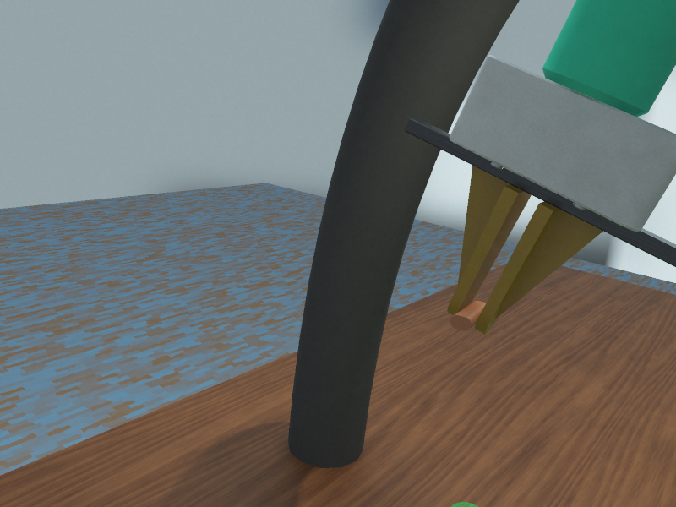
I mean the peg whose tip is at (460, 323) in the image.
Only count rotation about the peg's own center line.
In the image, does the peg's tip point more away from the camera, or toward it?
toward
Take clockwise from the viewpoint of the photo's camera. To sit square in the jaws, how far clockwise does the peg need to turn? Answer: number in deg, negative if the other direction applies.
17
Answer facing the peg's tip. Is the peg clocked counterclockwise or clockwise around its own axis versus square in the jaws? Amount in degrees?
counterclockwise, 17°
